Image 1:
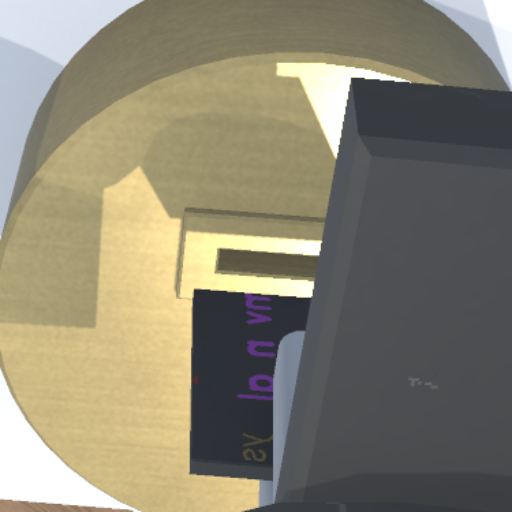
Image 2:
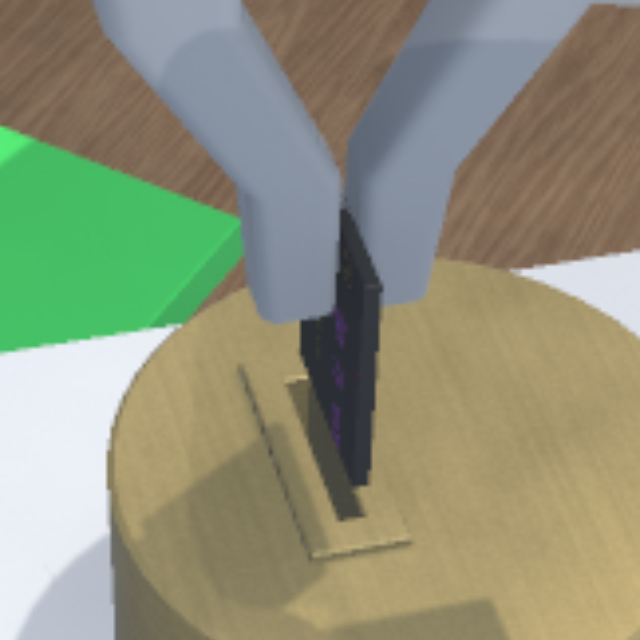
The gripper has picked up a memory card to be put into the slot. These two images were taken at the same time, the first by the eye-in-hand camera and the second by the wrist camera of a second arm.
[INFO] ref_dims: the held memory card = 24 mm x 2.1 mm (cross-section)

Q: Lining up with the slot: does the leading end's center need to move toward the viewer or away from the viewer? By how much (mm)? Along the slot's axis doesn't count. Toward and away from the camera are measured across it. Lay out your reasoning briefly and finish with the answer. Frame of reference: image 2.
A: Image 2: leading end at [333, 418], slot at [323, 446]
Image 1: leading end at [291, 302], slot at [317, 268]
Let g be the gap along the axis, d the offset away from image 2's camera, and s the offset to the right in image 2
s ≈ 1.0 mm
In image 2 it looks 3.4 mm out along the axis: 0.7 g + 0.71 d = 3.4
In image 1 it looks -3.6 mm across the axis (right is positive): 0.84 d - 0.54 s = -3.6
Solving: g = 8.6 mm, d = -3.6 mm
So: away, 3.6 mm

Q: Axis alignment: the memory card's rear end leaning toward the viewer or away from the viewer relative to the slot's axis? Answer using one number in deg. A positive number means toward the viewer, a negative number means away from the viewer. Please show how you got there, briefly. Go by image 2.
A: If it were straight, the memory card would be seen about 45° from end-on
It's seen about 45° from end-on
Its rear end leans 45 - 45 = 0°
So: 0

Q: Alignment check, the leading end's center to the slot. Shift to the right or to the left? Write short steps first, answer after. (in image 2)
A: Leading end at [333, 418], slot at [323, 446]
Gap along the axis ≈ 8.6 mm
Pushed straight in, it lands at [330, 467]
Its miss has a component of 8.1 px to the right
Scale that way ≈ 7.99 px/mm
Offset = 8.1 / 7.99 = 1.0 mm
So: left
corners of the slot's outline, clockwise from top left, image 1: [219, 250], [418, 265], [413, 286], [217, 271]
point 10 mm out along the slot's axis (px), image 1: [322, 312]
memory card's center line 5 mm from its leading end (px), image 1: [293, 325]
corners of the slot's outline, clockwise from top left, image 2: [285, 380], [309, 376], [364, 515], [338, 519]
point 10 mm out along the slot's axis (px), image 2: [326, 388]
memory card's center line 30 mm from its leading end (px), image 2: [342, 229]
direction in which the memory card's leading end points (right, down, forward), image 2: [-0.06, 0.65, 0.76]
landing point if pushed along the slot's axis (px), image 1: [287, 265]
